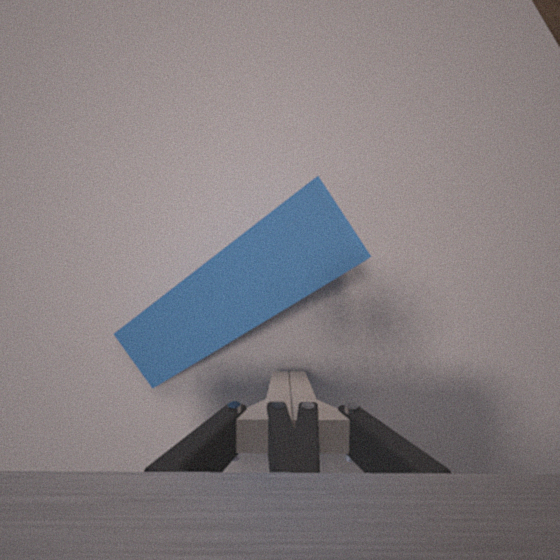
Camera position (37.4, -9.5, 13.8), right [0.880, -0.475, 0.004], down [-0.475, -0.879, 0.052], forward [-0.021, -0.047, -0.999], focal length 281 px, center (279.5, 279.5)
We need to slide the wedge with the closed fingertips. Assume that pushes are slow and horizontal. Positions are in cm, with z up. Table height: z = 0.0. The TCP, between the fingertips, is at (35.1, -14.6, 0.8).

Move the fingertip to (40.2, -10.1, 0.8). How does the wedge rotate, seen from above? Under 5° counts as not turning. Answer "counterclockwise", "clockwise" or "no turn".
counterclockwise

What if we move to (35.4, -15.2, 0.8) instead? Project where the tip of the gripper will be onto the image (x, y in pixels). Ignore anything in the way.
(299, 390)

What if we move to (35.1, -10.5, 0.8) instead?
(247, 308)
